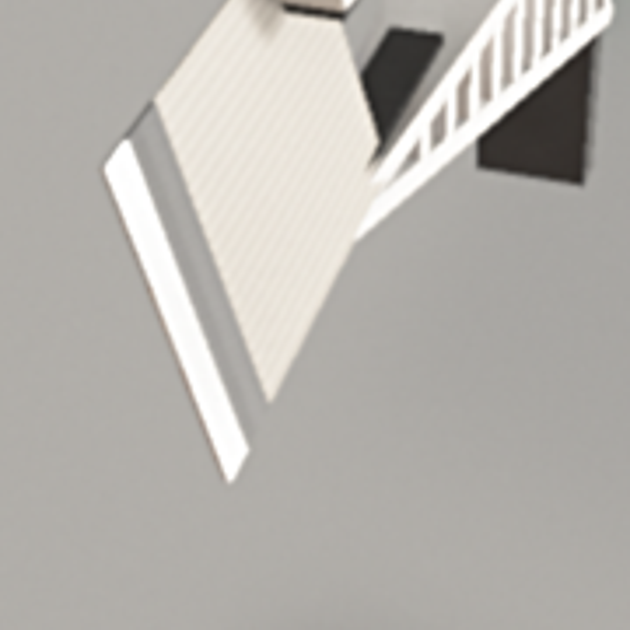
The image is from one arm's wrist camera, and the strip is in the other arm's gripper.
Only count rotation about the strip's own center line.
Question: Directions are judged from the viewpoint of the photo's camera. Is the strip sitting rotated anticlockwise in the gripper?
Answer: Yes
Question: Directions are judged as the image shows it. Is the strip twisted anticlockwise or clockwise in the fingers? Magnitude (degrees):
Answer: Anticlockwise, 17°
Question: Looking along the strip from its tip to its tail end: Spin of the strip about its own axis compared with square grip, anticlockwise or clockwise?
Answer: Anticlockwise
